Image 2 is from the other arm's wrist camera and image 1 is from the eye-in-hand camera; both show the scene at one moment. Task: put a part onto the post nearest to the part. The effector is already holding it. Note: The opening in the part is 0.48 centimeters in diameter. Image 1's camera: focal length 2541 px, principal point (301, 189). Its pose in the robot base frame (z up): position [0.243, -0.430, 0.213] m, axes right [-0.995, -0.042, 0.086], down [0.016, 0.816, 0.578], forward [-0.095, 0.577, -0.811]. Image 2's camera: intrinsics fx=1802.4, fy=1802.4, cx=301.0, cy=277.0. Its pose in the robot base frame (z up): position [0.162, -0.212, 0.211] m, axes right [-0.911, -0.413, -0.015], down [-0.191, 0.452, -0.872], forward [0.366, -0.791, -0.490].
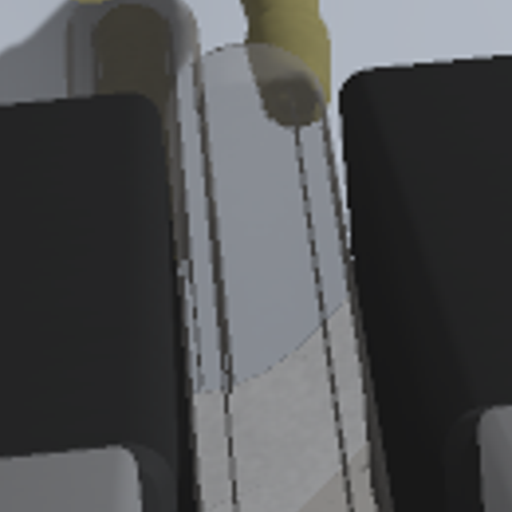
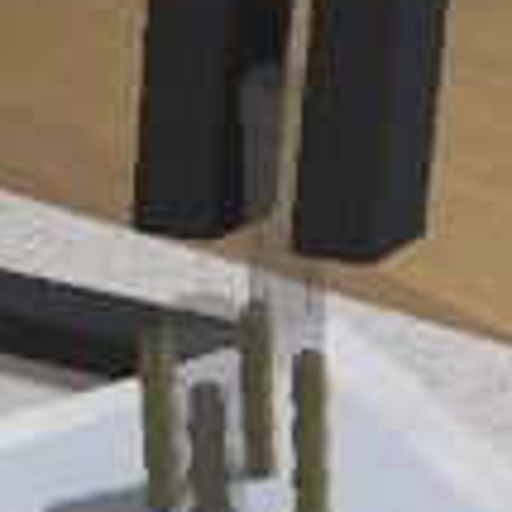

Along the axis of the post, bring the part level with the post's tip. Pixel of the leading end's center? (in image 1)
(245, 104)
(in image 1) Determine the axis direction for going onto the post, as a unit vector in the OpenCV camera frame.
[-0.09, -0.58, 0.81]
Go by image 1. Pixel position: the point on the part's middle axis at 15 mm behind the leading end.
(268, 291)
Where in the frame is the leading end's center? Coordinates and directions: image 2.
(287, 352)
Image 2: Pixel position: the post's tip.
(309, 357)
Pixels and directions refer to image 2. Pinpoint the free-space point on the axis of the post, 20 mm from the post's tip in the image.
(307, 191)
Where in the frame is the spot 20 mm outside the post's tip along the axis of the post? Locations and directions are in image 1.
(335, 354)
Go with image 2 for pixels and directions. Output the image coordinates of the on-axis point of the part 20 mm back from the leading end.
(283, 186)
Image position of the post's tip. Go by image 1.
(296, 99)
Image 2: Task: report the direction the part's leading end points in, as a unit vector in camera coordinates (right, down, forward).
[0.02, 0.87, 0.49]
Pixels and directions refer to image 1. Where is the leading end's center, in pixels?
(246, 106)
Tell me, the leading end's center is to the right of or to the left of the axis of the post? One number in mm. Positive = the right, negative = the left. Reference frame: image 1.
-2.5
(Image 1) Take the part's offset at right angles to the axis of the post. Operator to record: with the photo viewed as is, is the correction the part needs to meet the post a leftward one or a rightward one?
Rightward
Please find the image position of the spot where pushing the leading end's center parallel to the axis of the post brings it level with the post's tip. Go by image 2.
(287, 354)
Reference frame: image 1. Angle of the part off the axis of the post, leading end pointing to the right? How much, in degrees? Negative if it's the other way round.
0
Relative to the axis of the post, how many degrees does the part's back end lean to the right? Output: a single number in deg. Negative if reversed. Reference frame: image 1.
0
